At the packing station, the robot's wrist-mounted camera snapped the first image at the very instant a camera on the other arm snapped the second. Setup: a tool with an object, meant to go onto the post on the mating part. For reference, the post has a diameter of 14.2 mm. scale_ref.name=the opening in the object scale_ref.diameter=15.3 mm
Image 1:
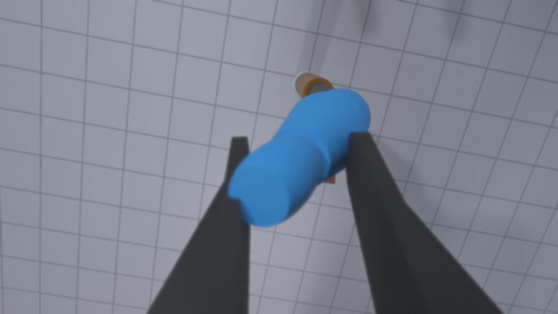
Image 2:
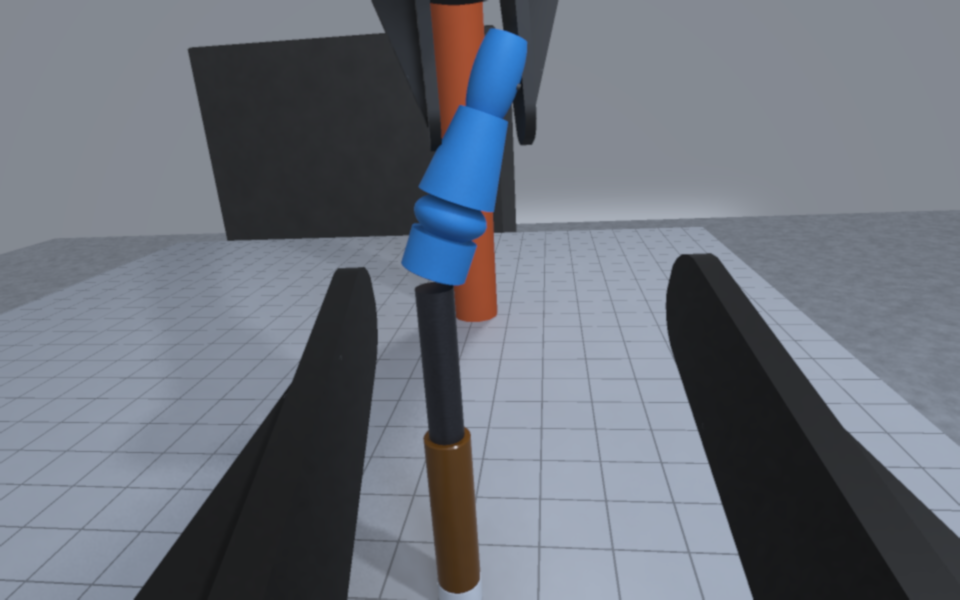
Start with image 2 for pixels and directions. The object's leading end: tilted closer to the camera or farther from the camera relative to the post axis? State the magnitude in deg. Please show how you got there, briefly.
If it were straight, the object would be seen about 74° from end-on
It's seen about 76° from end-on
Its tail end leans 76 - 74 = 2° farther from the camera, so its leading end points closer to the camera
Answer: 2° closer
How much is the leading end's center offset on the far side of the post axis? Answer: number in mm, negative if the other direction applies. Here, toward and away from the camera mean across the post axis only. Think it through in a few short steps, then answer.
Image 2: leading end at [433, 272], post at [434, 287]
Image 1: leading end at [340, 117], post at [338, 109]
Let g be the gap along the axis, d the offset away from image 2's camera, and s the offset to the right in image 2
s ≈ 0.1 mm
In image 2 it looks 5.5 mm out along the axis: 0.95 g + 0.31 d = 5.5
In image 1 it looks 2.2 mm across the axis (down is positive): 0.79 d + 0.62 s = 2.2
Solving: g = 4.9 mm, d = 2.7 mm
Answer: 2.7
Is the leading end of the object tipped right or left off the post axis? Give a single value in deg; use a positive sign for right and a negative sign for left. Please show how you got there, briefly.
Leading end at [433, 272]
50 mm back along its center line: [476, 136]
If it were straight, that would be at [420, 128]
The difference has a component of 55.5 px right
At about 2.98 px/mm, that's 55.5 / 2.98 = 18.6 mm
Its tail end leans asin(18.6 / 50) = 22° that way, so its leading end points left
Answer: -22
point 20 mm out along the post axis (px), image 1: [348, 117]
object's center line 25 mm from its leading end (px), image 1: [326, 131]
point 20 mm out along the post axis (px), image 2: [429, 233]
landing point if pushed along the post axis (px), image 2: [434, 285]
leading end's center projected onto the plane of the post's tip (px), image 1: [338, 116]
